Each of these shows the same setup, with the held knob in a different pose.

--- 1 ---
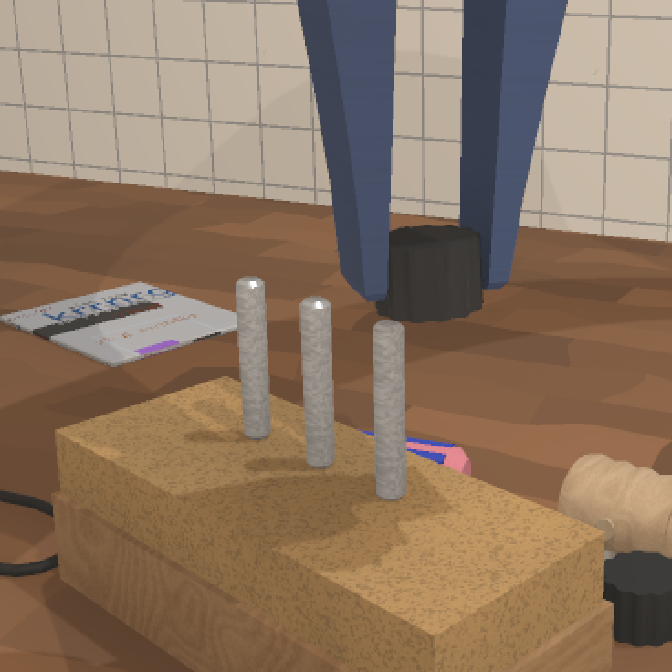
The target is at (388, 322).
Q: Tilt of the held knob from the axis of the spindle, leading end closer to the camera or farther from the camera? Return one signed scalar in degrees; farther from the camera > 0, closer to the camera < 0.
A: -1

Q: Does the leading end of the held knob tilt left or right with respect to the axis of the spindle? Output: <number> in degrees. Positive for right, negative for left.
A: 3

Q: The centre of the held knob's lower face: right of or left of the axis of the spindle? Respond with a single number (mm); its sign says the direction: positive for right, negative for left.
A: 8.2

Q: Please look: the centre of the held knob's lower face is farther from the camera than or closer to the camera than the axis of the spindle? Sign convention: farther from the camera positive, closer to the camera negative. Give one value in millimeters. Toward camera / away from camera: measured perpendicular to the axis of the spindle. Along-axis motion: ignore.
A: -19.8

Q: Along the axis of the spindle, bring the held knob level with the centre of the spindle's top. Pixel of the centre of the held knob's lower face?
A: (430, 355)

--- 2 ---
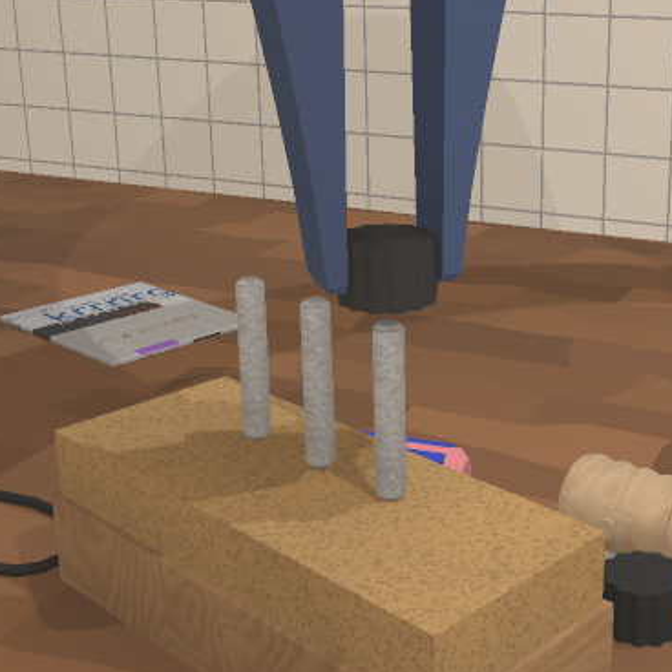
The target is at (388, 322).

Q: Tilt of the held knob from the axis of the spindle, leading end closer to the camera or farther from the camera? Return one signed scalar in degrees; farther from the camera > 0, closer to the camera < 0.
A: 0

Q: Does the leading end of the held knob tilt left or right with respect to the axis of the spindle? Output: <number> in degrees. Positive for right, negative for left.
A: 0

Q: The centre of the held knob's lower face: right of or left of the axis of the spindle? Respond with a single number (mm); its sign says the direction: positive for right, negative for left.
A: 0.0

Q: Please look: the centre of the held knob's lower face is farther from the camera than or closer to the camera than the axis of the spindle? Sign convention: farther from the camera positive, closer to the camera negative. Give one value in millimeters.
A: 0.0

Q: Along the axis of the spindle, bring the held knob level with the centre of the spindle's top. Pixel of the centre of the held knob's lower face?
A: (388, 322)

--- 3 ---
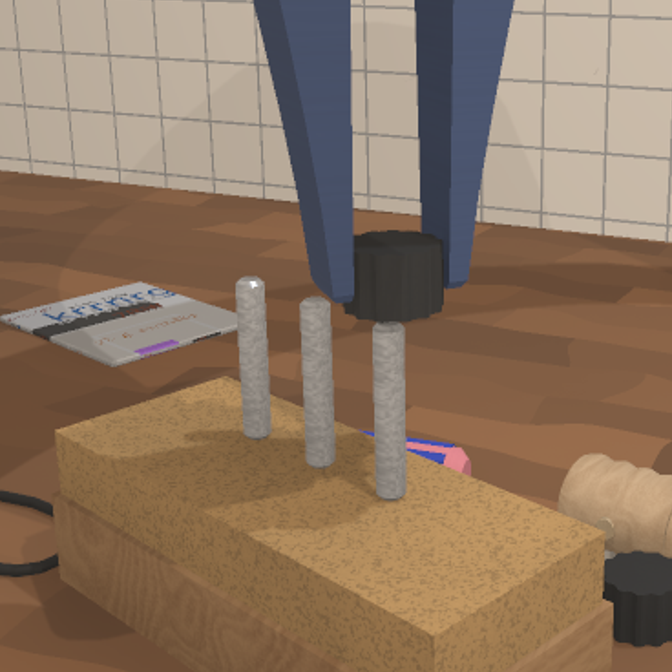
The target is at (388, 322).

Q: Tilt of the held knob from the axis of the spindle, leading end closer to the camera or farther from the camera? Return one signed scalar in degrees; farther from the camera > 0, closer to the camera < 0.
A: 0

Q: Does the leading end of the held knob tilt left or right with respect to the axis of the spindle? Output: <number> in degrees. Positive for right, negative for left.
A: 0

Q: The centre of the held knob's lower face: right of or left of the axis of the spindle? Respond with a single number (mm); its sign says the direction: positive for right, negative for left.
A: 1.1

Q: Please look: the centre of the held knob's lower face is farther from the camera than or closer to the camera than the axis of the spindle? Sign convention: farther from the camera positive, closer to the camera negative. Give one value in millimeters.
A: -3.6

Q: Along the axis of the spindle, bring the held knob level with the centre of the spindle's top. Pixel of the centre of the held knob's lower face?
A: (393, 328)

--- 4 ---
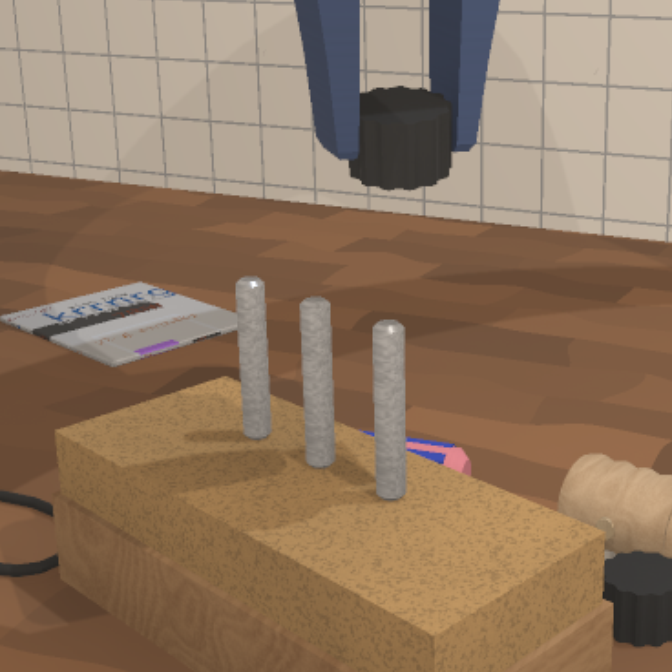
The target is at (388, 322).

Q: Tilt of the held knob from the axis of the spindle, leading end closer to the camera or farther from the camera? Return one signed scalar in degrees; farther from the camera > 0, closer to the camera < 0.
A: 13

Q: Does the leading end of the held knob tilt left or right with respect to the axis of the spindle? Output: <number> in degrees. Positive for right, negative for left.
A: 0

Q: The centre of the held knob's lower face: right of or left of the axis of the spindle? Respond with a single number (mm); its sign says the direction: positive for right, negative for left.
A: 3.0

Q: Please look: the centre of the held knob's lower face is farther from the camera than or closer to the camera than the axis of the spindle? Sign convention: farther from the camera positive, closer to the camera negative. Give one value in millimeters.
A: -0.9

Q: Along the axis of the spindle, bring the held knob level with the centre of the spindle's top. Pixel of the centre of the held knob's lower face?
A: (402, 323)

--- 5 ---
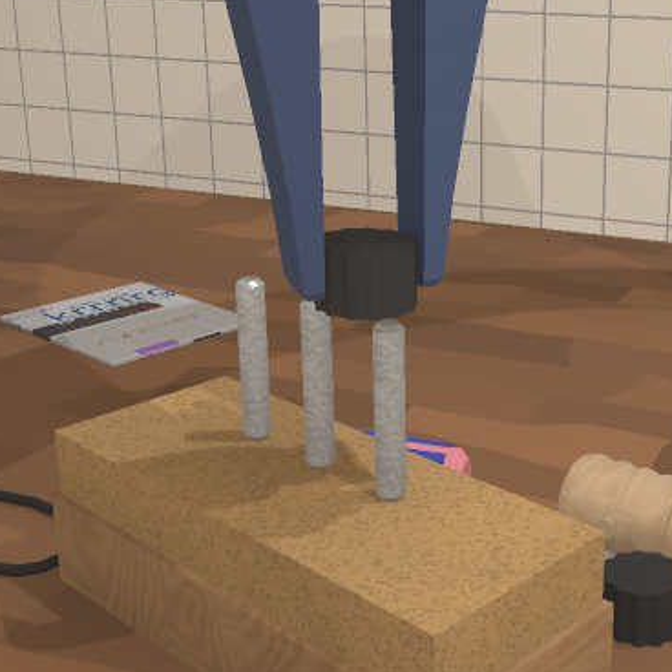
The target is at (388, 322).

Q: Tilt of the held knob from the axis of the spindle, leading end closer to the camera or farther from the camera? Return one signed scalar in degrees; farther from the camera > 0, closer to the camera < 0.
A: -1

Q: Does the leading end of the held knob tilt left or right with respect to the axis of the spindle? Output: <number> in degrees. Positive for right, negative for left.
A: -2

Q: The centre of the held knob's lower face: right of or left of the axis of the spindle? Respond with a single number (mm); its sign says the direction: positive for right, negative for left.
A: -4.4

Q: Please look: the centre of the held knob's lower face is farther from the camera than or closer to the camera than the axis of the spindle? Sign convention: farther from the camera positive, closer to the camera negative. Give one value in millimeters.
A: -6.9

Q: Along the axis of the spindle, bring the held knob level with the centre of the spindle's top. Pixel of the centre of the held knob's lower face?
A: (366, 334)

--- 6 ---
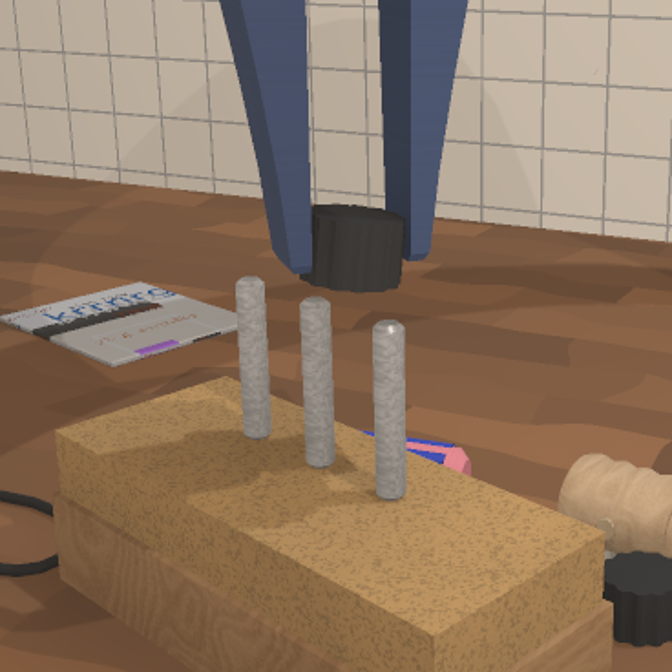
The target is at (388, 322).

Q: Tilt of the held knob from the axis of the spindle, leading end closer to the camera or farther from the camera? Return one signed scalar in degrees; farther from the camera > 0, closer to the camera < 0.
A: -3

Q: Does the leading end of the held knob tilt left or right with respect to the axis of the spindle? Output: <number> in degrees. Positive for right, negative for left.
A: -6

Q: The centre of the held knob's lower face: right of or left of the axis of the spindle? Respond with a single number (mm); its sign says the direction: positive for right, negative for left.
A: -7.5

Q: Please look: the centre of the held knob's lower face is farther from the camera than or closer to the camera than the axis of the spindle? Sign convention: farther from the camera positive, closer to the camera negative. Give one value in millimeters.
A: -2.4

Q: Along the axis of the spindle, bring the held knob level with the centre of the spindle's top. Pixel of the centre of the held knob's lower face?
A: (351, 327)

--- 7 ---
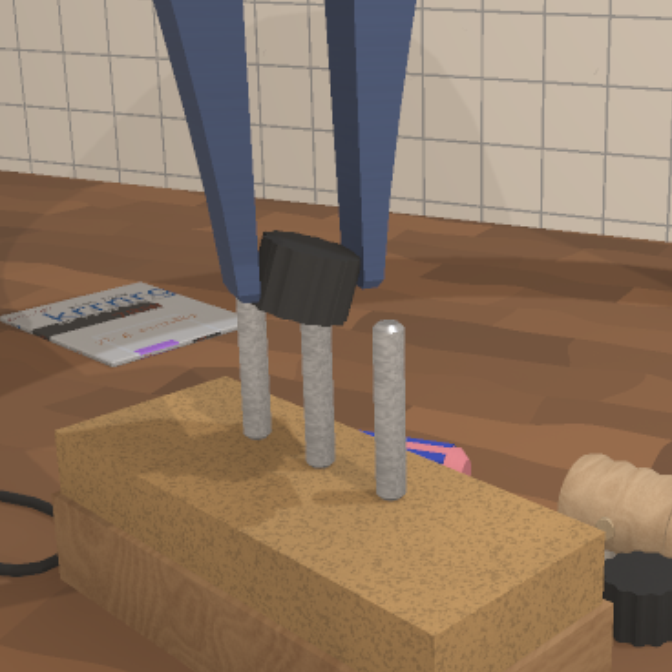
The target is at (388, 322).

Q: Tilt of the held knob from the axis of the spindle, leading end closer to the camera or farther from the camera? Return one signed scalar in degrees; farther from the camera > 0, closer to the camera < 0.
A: -4

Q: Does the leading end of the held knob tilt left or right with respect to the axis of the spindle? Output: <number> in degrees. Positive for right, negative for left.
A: -16

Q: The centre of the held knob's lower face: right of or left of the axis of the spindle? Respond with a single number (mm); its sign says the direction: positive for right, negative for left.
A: -18.1

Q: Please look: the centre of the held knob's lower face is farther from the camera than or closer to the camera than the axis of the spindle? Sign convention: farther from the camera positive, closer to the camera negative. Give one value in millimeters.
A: -2.3

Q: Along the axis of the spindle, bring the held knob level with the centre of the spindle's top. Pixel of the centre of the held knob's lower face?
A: (297, 329)

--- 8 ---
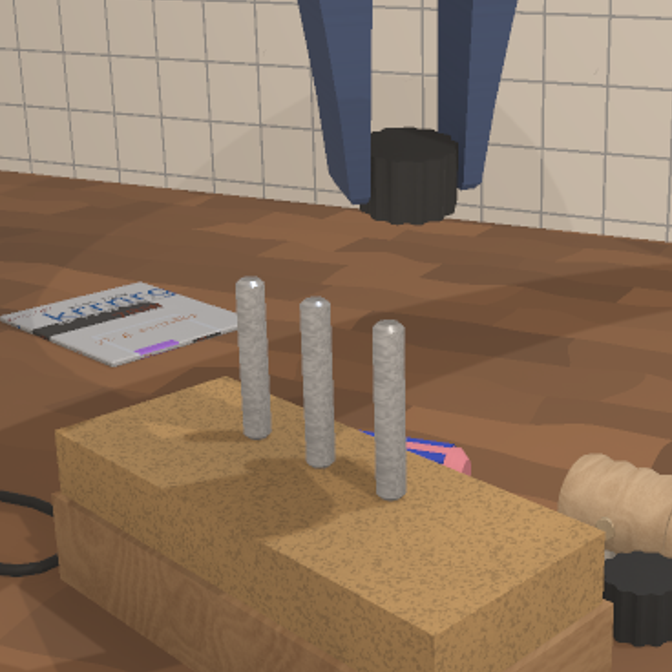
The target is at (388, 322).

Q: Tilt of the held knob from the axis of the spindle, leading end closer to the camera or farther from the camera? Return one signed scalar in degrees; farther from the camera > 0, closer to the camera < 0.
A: 11

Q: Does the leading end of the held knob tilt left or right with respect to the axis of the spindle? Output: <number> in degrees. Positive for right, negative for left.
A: -1

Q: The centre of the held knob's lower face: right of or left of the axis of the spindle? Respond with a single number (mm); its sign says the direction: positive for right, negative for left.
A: 4.5

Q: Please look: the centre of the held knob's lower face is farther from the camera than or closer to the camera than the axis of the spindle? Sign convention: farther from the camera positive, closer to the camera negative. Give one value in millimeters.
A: 8.0

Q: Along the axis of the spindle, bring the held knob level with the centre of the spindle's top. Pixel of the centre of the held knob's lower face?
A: (409, 310)
